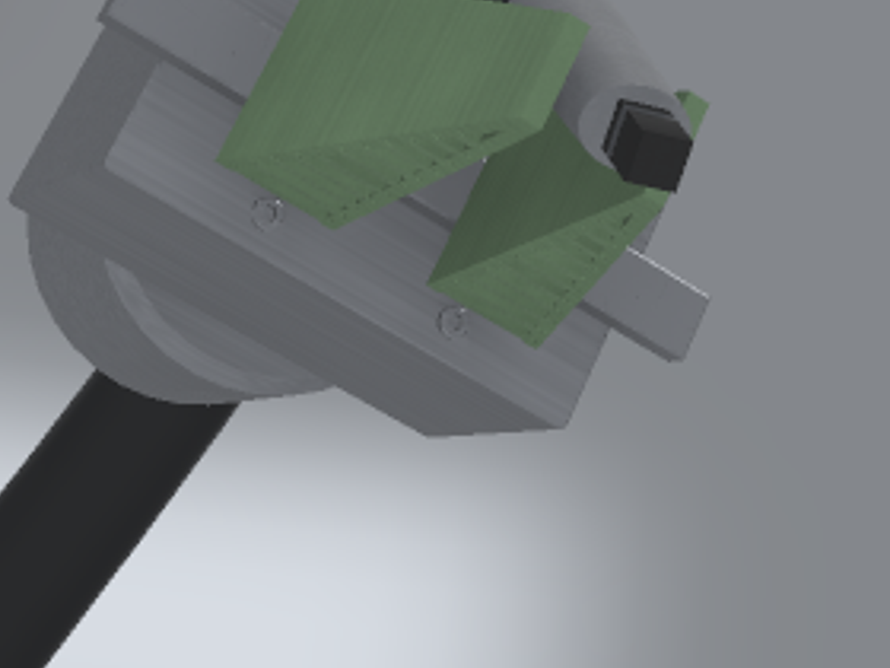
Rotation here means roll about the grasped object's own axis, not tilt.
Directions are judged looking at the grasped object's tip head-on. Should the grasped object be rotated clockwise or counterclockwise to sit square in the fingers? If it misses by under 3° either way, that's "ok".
clockwise
